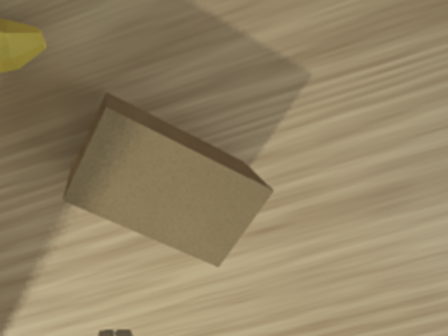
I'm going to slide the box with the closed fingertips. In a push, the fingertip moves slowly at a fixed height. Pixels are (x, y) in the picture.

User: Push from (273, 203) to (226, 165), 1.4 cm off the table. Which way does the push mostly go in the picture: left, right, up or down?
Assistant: left

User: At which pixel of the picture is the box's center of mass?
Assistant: (162, 178)

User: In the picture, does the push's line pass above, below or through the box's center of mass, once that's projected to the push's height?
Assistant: Above it

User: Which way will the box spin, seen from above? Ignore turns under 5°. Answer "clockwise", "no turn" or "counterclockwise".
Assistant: counterclockwise
